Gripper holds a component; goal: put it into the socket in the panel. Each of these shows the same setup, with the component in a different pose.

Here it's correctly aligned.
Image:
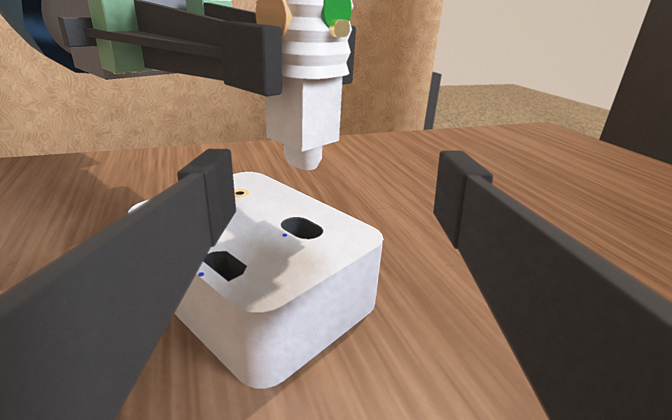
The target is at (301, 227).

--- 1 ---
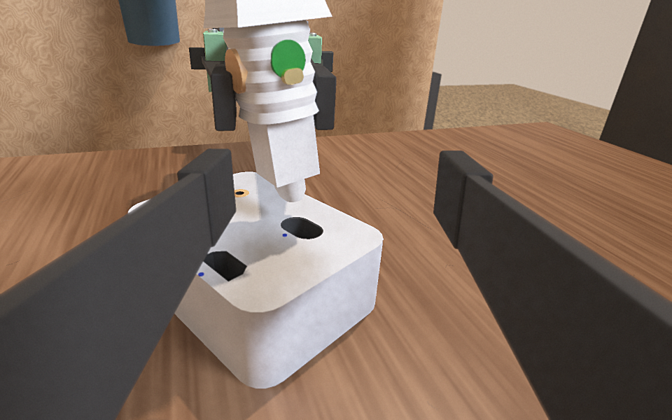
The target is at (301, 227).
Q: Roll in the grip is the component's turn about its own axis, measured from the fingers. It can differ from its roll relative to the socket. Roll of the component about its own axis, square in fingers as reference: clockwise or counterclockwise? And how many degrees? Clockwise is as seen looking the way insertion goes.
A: Counterclockwise, 21.7 deg
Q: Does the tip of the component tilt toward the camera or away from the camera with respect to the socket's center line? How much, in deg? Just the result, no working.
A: Toward, 1.2 deg
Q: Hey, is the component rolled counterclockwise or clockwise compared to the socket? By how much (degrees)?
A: Clockwise, 14.0 deg
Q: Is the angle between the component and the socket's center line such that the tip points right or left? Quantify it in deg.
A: Right, 7.8 deg
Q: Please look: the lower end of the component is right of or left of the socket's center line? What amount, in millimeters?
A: Left, 4.6 mm
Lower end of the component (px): (291, 196)
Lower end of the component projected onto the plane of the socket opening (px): (291, 221)
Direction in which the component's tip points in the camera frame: [0.09, 0.89, 0.45]

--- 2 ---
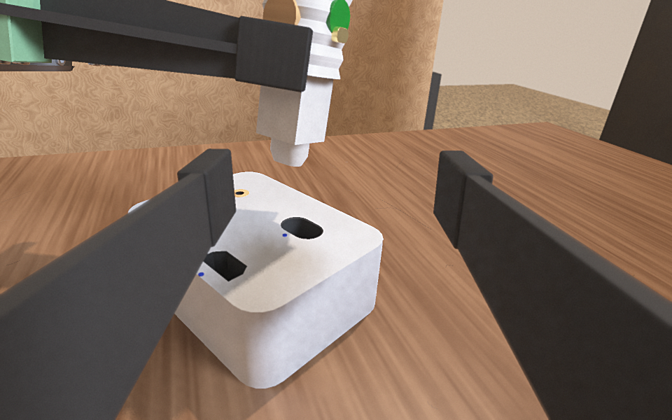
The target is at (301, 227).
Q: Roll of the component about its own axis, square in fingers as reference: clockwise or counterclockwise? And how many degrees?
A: Clockwise, 28.4 deg
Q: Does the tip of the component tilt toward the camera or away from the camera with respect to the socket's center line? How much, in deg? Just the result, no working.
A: Toward, 7.4 deg
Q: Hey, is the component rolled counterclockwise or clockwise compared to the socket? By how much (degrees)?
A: Counterclockwise, 8.6 deg
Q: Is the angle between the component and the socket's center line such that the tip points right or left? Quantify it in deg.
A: Left, 7.1 deg
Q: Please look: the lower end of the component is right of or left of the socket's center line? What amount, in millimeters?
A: Left, 6.1 mm
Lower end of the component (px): (287, 162)
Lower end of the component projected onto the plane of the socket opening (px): (287, 219)
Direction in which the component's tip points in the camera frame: [-0.16, 0.93, 0.33]

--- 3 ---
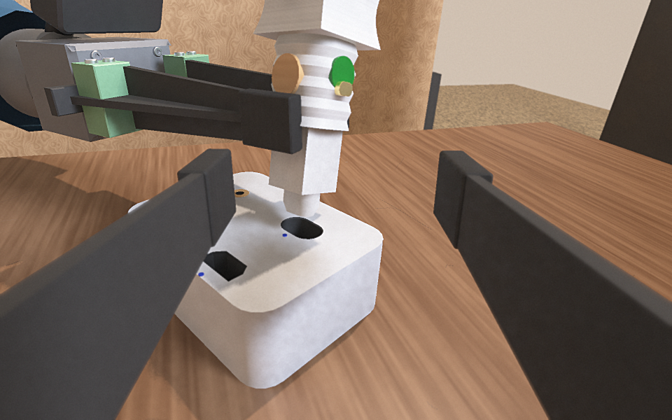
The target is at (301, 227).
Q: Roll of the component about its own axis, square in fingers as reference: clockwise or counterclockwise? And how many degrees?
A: Clockwise, 12.5 deg
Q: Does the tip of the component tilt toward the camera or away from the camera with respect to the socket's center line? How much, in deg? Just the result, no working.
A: Toward, 14.8 deg
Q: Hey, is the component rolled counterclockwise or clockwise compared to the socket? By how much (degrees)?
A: Clockwise, 0.2 deg
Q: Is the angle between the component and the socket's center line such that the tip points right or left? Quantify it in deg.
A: Left, 5.0 deg
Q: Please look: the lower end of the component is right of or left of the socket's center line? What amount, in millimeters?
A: Left, 0.9 mm
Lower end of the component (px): (299, 212)
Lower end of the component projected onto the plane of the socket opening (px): (299, 229)
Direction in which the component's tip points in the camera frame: [-0.12, 0.97, 0.21]

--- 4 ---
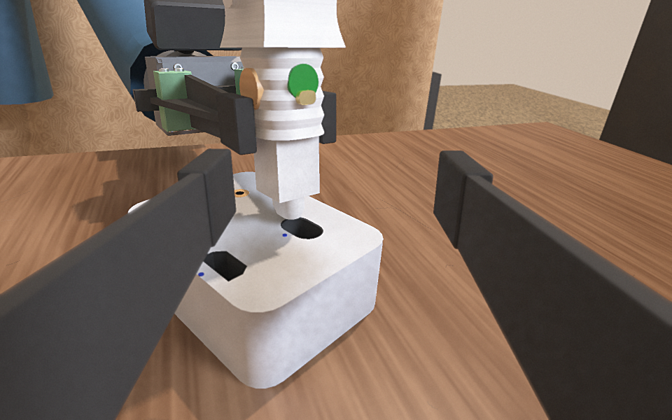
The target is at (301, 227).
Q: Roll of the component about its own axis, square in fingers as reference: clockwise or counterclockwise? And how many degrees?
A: Counterclockwise, 6.2 deg
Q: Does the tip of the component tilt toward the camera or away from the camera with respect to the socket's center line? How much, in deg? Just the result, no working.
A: Toward, 6.3 deg
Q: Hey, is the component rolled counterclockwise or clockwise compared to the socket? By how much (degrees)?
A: Clockwise, 9.9 deg
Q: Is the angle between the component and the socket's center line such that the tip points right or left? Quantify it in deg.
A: Right, 2.3 deg
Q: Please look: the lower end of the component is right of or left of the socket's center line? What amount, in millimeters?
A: Left, 5.7 mm
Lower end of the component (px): (288, 214)
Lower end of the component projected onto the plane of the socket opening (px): (288, 221)
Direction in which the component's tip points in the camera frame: [0.00, 0.93, 0.37]

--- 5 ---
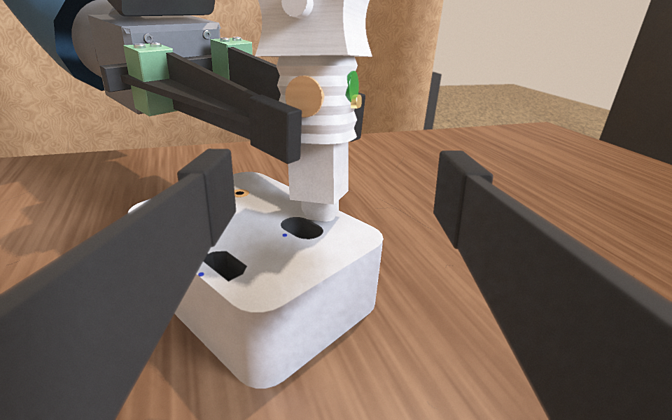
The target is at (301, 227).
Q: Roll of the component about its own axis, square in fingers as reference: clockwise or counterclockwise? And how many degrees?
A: Counterclockwise, 24.0 deg
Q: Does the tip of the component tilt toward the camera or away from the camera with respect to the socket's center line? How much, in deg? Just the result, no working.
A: Toward, 8.2 deg
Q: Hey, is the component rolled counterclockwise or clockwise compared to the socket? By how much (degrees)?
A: Counterclockwise, 23.5 deg
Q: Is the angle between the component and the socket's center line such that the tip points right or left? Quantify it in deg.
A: Right, 2.9 deg
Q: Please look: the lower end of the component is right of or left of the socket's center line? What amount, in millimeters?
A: Right, 8.0 mm
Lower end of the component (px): (320, 217)
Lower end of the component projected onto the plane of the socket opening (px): (320, 219)
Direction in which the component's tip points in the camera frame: [0.01, 0.94, 0.33]

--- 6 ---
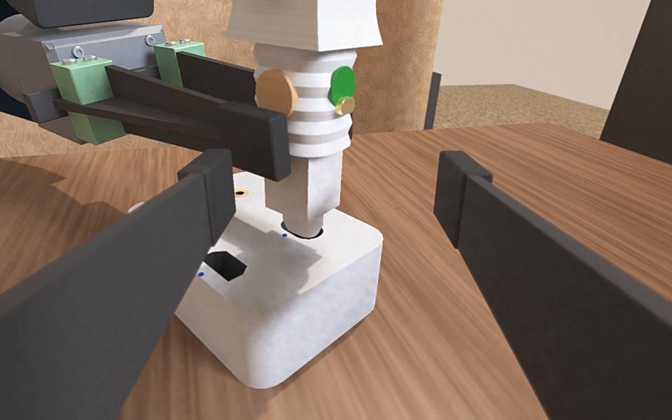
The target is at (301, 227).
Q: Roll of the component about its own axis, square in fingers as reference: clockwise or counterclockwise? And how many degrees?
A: 0.0 deg
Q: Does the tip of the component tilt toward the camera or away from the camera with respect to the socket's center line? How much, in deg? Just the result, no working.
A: 0.0 deg
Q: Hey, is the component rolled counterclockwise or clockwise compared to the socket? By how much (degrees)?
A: Counterclockwise, 7.4 deg
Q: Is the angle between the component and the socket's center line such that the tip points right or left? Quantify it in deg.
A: 0.0 deg
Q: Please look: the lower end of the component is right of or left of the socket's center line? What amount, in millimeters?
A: Right, 0.3 mm
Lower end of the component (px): (302, 229)
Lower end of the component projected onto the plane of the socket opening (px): (302, 248)
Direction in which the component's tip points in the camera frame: [-0.05, 0.89, 0.46]

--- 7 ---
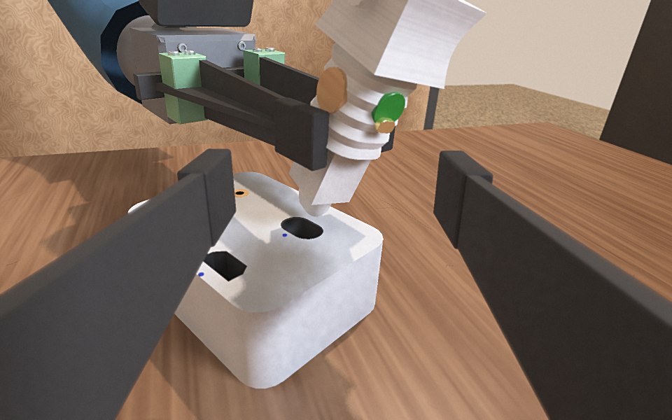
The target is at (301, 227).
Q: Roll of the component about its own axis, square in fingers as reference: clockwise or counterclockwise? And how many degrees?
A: Clockwise, 7.3 deg
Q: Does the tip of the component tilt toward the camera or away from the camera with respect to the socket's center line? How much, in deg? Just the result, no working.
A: Away, 9.2 deg
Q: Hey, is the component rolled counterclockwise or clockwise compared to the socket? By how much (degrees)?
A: Clockwise, 12.2 deg
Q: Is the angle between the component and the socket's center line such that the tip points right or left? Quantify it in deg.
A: Left, 18.9 deg
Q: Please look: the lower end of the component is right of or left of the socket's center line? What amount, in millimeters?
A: Right, 3.5 mm
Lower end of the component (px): (310, 206)
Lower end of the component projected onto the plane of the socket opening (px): (309, 223)
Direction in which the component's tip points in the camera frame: [-0.38, 0.75, 0.54]
